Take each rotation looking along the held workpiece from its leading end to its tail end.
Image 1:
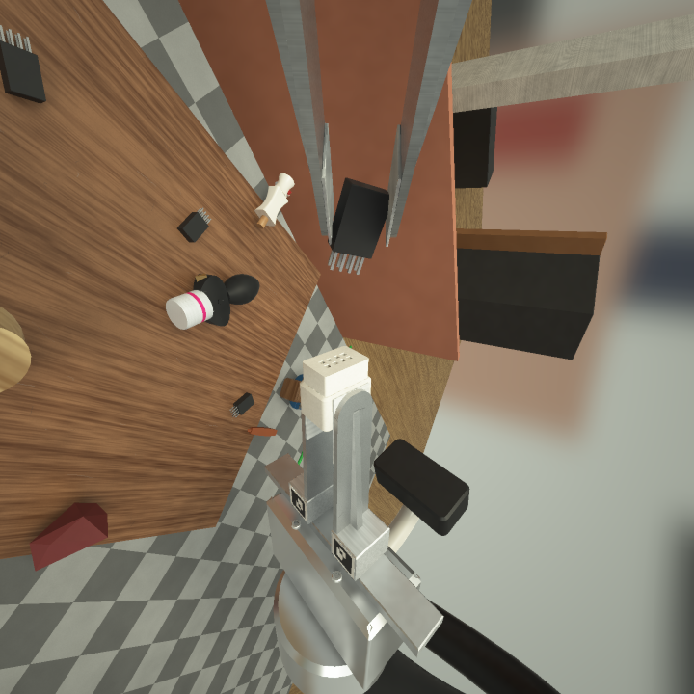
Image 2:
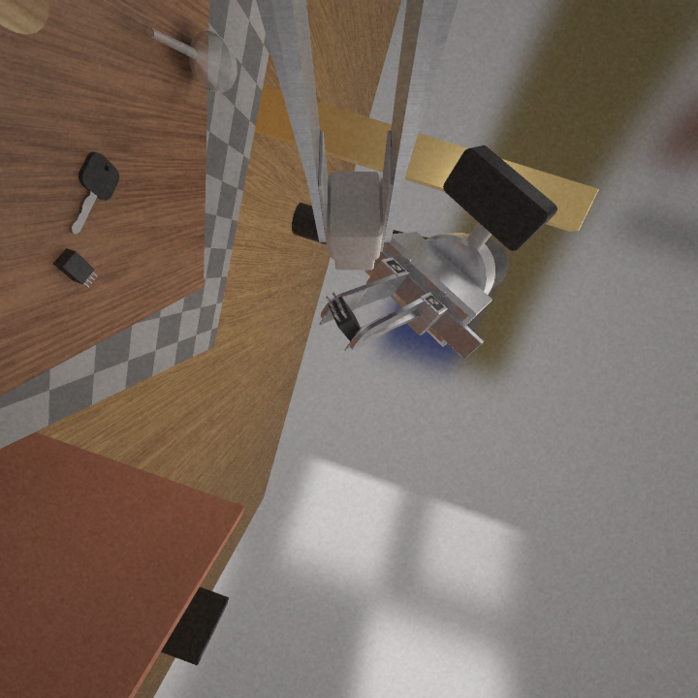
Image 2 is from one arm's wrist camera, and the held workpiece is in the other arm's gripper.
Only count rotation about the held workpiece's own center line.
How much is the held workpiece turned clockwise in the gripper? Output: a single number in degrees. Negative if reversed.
18
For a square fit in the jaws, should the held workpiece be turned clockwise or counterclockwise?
Counterclockwise
